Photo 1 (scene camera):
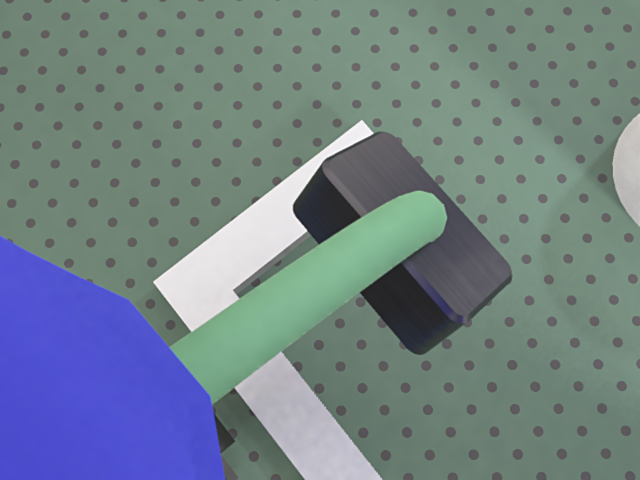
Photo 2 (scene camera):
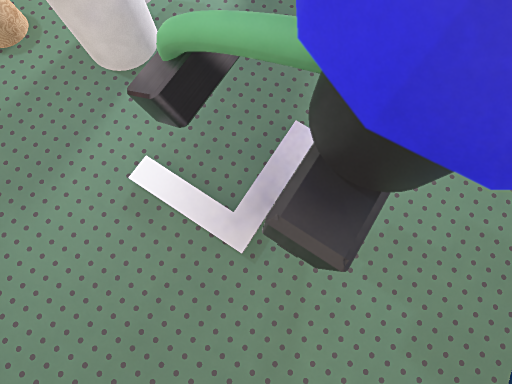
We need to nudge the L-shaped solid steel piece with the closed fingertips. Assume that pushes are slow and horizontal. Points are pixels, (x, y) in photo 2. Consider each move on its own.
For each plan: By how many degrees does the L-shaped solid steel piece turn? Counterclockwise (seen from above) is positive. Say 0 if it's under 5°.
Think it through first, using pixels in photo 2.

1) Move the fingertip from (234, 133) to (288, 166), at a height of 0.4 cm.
Center of mass: (233, 190)
Looking along the push, its line passes 4.6 cm left of the center of mass.
Pushing on the left turns it clockwise.
Answer: -16

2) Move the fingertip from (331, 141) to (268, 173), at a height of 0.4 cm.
Center of mass: (233, 190)
Looking along the push, its line passes 0.1 cm left of the center of mass.
The fingertip meets that side 61° from head-on, so it slides along it, and the force ends up right of the center of mass.
That turns it counterclockwise.
Answer: 14
